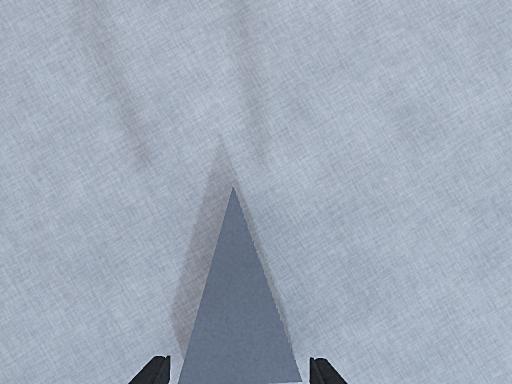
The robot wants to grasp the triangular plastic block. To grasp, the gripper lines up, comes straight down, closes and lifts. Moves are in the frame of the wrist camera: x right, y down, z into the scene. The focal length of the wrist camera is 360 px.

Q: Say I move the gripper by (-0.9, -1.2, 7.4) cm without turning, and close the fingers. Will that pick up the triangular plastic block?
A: Yes.

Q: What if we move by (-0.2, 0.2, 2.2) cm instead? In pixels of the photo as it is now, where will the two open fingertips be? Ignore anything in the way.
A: (176, 350) and (298, 352)
